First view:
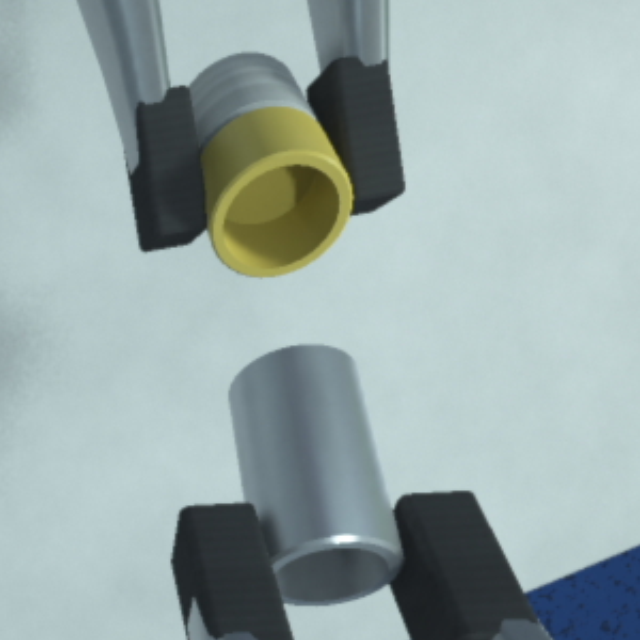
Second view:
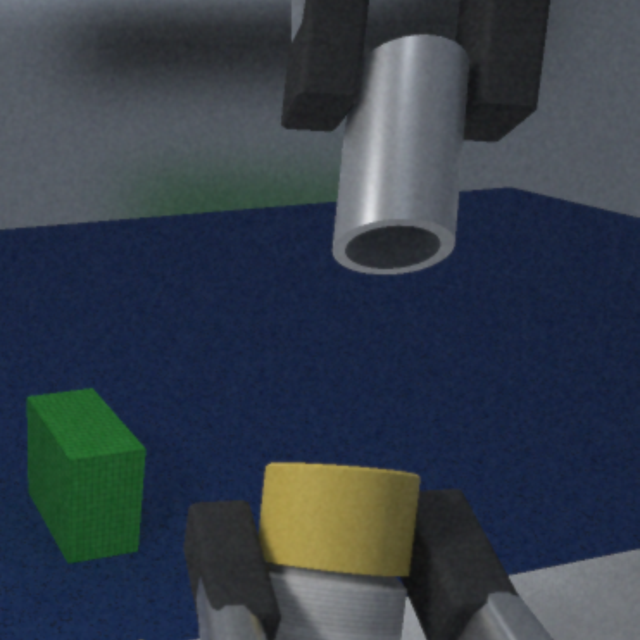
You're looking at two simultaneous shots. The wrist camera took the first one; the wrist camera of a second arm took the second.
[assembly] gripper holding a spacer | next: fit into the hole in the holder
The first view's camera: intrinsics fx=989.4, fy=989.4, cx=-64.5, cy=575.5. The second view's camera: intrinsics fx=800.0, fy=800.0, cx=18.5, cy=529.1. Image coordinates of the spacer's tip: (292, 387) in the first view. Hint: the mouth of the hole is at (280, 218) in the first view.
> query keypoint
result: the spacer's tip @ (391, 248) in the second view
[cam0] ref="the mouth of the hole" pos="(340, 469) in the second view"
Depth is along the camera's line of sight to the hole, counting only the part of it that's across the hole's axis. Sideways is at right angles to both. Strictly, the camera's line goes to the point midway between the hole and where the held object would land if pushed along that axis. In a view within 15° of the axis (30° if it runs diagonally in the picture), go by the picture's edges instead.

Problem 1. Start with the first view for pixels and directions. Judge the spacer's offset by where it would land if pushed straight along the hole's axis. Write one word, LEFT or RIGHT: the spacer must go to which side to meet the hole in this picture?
RIGHT
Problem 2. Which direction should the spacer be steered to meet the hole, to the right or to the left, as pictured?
It should be steered to the right.
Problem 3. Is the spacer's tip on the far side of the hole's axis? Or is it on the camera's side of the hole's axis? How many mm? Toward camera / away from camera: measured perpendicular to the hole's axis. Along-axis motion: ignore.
far side, 1 mm
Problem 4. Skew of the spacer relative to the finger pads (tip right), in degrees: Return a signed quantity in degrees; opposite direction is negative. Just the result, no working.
3
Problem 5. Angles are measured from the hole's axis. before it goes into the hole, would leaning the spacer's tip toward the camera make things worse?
yes
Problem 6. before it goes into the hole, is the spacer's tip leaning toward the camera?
yes
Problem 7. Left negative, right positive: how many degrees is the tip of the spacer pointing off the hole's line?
7°
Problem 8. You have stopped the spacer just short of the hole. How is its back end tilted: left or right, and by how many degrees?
Left, 7°
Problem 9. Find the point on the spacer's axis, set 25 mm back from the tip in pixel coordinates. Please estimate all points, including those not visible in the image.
(327, 567)
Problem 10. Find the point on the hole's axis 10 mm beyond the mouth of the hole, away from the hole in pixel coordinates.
(298, 259)
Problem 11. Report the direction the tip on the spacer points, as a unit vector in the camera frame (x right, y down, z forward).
[0.03, -0.87, 0.49]
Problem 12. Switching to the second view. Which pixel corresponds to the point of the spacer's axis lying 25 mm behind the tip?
(407, 79)
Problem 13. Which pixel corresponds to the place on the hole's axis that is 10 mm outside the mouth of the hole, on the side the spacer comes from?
(349, 393)
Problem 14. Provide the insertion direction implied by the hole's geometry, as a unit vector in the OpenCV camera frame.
[-0.09, 0.99, 0.05]
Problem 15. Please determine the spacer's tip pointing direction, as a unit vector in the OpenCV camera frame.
[-0.15, 0.98, -0.13]
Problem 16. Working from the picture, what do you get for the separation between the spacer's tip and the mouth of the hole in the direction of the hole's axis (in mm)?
30 mm
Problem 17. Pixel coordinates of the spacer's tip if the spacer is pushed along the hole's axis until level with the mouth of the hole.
(365, 473)
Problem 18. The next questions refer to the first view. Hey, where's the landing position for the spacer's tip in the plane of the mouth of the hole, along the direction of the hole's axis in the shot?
(240, 248)
